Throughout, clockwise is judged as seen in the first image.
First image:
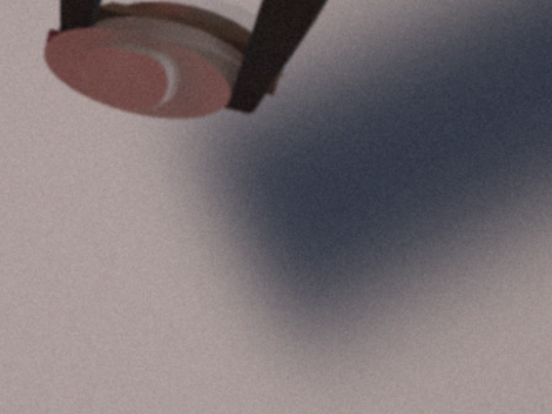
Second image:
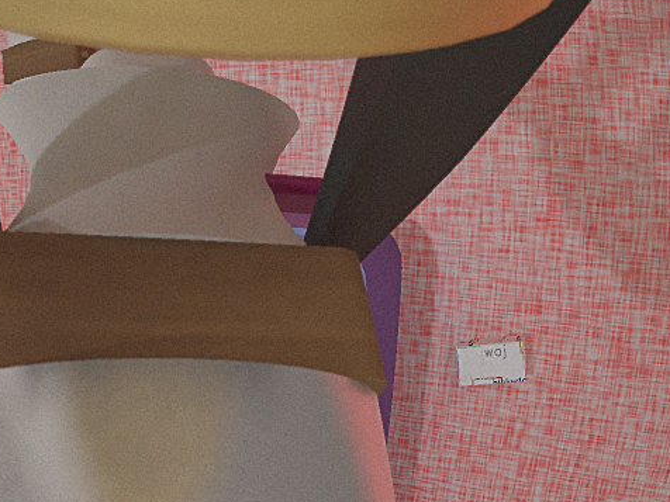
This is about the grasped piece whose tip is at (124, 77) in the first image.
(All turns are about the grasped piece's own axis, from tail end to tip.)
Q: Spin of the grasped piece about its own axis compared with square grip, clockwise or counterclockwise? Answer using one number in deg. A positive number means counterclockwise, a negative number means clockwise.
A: 5
